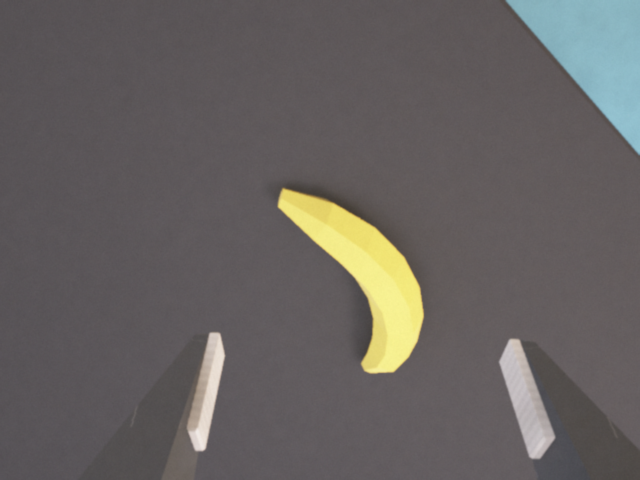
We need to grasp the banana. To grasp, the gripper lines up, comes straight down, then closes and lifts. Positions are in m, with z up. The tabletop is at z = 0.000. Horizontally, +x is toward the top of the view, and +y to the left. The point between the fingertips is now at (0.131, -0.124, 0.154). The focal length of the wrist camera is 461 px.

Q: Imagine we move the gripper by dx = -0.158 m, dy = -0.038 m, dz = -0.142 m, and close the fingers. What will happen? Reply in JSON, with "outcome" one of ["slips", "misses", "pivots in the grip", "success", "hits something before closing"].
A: {"outcome": "success"}

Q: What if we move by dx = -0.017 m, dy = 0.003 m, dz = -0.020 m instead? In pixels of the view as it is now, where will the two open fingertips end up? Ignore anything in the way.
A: (232, 323) and (460, 328)
